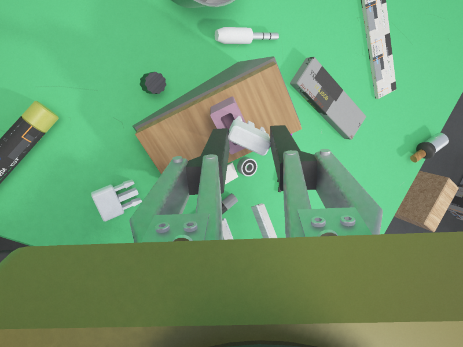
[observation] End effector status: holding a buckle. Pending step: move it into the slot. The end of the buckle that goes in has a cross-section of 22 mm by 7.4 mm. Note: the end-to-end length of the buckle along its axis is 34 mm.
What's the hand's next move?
Swing the buckle's tail end 5° right and 4° farther from the camera, pivoting on its tip. Turn it 39° clockwise, as seen from its tail end. Shift the buckle 11 mm left. Then slide it straight in.
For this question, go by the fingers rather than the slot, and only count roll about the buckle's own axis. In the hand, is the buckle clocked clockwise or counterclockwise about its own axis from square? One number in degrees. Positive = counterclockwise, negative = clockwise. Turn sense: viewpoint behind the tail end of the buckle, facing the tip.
-29
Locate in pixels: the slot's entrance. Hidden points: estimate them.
(232, 129)
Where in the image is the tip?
(248, 126)
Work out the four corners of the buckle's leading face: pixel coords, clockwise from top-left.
(238, 115), (264, 127), (259, 136), (233, 125)
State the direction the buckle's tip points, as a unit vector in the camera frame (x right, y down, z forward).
[0.04, -0.40, 0.92]
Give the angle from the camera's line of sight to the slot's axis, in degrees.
19°
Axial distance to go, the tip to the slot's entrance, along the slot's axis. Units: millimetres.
1 mm
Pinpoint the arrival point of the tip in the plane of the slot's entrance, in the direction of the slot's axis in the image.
(248, 125)
